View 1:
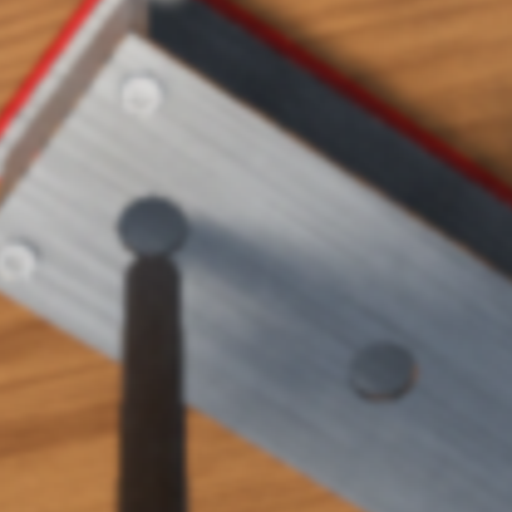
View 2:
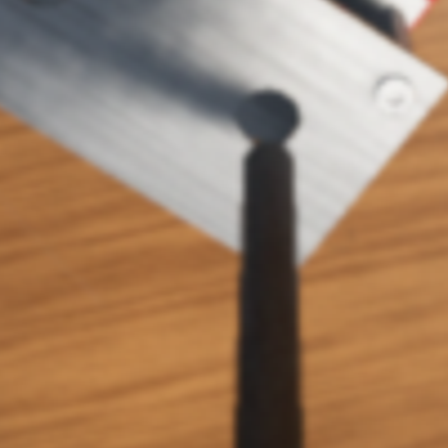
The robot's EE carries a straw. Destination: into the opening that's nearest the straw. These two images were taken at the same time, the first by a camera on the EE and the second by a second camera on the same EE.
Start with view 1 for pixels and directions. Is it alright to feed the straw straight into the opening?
Yes. It's lined up and straight, so guide it straight in.

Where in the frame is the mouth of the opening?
(152, 227)

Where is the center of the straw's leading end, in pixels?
(152, 279)

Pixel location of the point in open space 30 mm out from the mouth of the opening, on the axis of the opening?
(152, 349)

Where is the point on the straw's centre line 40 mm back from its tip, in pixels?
(152, 474)

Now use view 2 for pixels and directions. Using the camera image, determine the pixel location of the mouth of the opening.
(268, 117)

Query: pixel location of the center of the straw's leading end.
(268, 164)

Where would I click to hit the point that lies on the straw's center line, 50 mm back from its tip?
(268, 395)

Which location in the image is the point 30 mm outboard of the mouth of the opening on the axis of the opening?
(268, 227)

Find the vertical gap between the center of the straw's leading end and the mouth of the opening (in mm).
13.6 mm

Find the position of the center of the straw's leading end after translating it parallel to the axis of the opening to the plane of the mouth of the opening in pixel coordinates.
(268, 117)

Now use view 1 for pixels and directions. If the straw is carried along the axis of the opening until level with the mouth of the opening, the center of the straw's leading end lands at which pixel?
(152, 227)

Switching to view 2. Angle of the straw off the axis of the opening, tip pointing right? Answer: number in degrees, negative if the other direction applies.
0.0

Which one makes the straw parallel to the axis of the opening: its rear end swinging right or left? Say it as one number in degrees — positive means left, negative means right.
0.0
